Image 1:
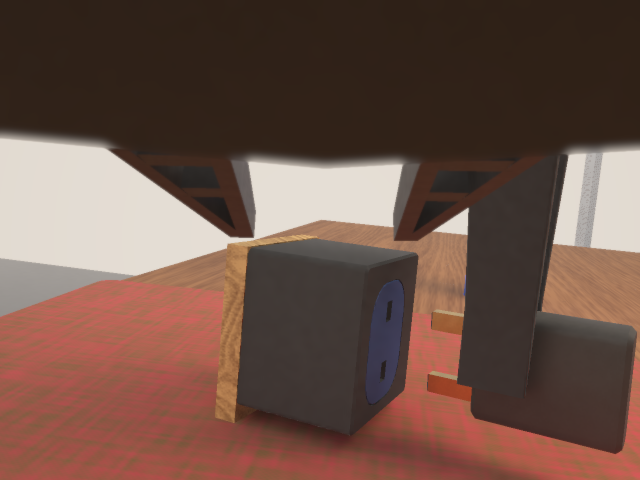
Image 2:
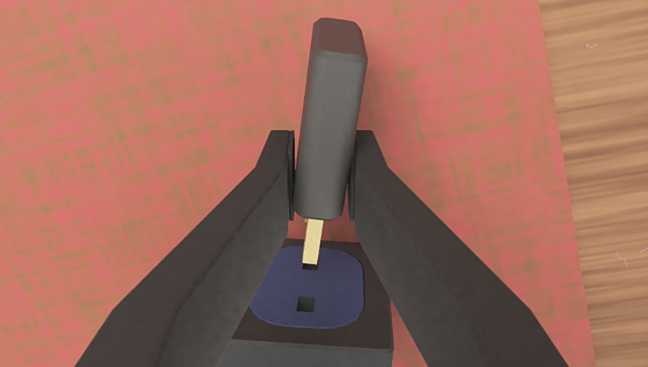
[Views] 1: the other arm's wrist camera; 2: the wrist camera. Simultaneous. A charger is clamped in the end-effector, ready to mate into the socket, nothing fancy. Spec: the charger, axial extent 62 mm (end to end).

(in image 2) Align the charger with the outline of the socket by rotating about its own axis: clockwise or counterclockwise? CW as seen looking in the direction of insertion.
clockwise

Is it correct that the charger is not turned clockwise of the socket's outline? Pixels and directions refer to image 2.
Yes

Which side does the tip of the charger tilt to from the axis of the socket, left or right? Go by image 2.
left

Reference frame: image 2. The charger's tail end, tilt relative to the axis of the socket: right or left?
right

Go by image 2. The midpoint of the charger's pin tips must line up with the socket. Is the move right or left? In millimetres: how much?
0 mm

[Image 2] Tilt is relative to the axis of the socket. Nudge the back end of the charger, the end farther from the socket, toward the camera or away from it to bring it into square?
Away from it

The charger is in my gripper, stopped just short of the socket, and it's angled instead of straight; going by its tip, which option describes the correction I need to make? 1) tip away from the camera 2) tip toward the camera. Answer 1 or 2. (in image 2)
2
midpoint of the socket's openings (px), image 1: [386, 341]
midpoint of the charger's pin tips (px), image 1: [430, 350]
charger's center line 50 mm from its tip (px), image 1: [585, 381]
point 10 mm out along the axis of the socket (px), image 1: [413, 346]
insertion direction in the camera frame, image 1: [-0.90, -0.12, 0.43]
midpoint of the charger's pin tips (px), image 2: [310, 237]
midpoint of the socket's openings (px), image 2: [308, 282]
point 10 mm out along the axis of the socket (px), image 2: [309, 255]
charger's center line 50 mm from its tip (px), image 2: [332, 79]
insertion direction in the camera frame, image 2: [-0.04, 0.90, 0.42]
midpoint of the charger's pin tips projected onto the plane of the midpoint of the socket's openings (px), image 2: [308, 283]
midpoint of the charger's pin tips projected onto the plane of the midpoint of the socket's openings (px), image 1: [386, 340]
